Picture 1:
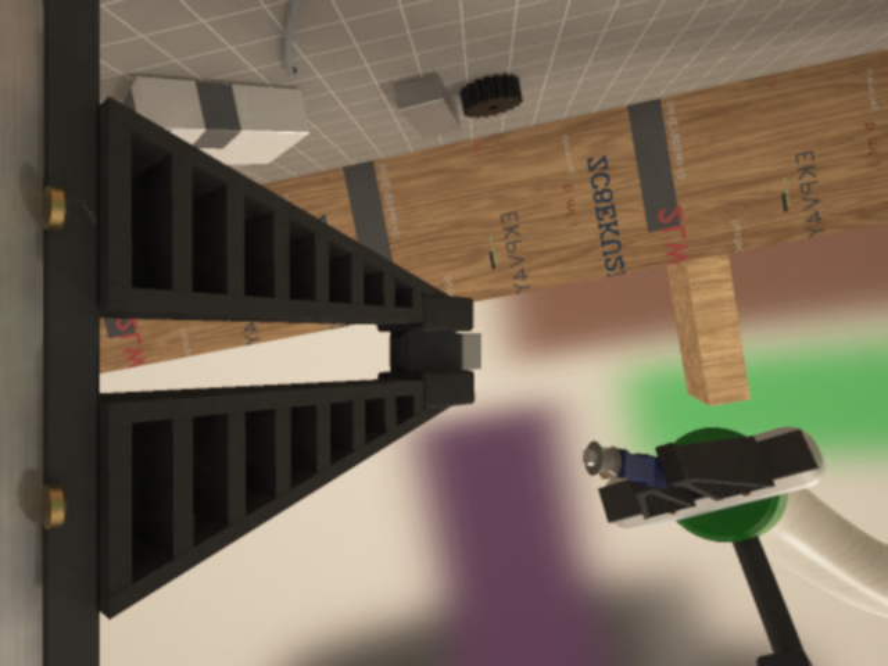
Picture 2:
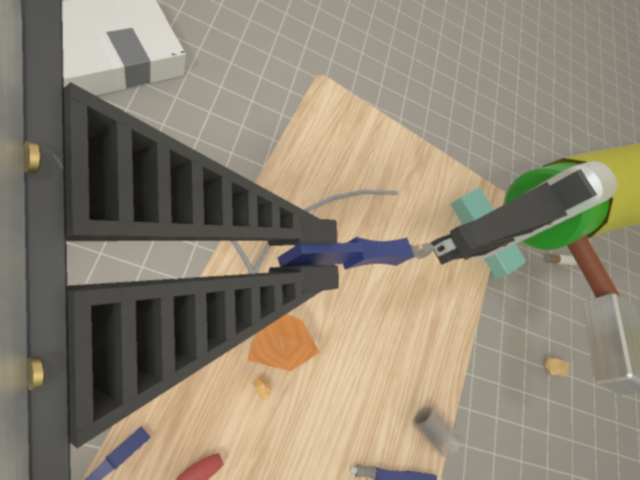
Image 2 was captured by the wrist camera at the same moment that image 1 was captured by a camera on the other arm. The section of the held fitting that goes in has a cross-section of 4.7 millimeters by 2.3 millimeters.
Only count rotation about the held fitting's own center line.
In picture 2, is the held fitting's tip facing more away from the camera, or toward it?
away
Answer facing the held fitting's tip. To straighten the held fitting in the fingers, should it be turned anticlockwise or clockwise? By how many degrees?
anticlockwise, 22°
